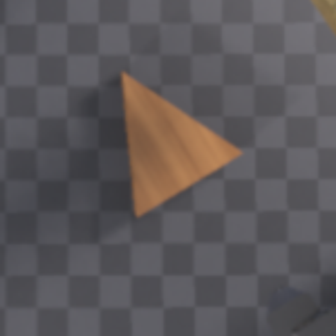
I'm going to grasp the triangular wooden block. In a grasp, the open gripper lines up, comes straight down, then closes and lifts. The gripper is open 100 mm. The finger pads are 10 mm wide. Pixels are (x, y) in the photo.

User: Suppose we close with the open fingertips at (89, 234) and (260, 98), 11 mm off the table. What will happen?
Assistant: It's held firmly, and lifts cleanly.
